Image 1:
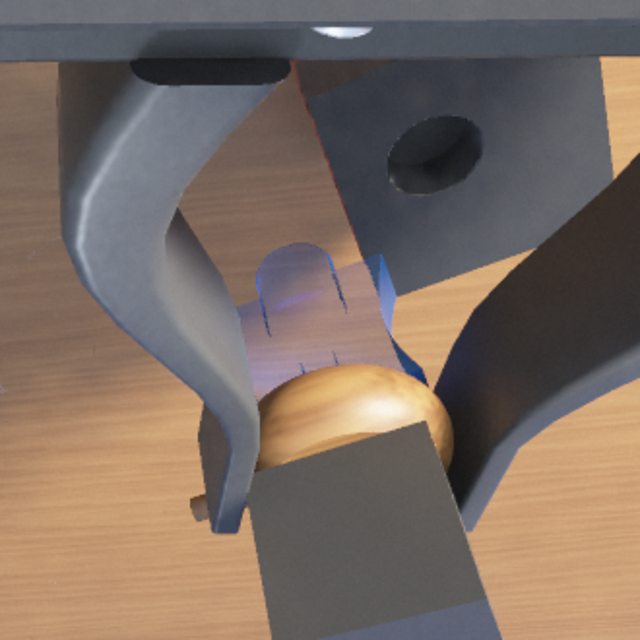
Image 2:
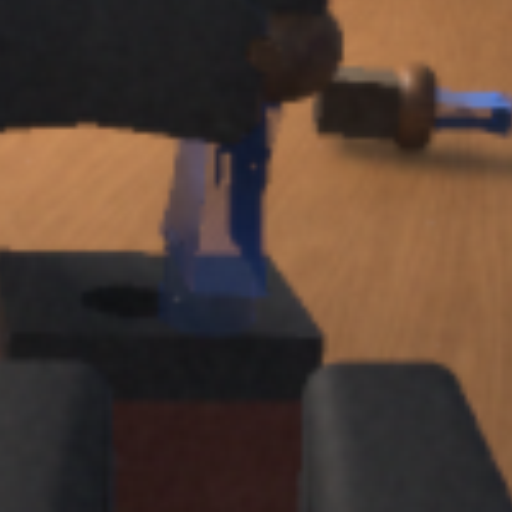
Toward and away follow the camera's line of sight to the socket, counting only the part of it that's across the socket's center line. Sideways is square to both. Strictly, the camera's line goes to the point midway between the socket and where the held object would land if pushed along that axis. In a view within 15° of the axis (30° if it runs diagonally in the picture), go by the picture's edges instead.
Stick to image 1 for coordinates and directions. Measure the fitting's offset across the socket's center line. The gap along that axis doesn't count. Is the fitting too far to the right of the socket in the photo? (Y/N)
N
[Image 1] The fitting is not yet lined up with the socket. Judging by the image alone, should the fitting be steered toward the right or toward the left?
Toward the right
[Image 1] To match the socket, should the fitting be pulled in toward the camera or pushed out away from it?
Pulled in
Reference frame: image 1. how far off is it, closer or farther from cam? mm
farther, 5.8 mm
